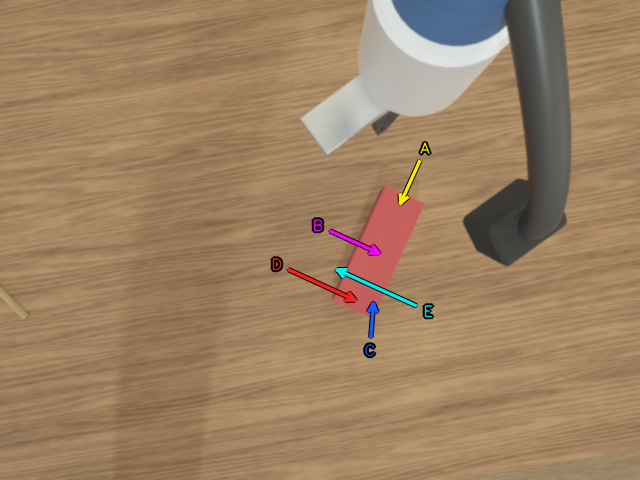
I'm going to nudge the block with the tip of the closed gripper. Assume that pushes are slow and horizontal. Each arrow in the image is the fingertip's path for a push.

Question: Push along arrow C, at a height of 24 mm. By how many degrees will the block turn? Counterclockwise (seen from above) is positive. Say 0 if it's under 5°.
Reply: 0
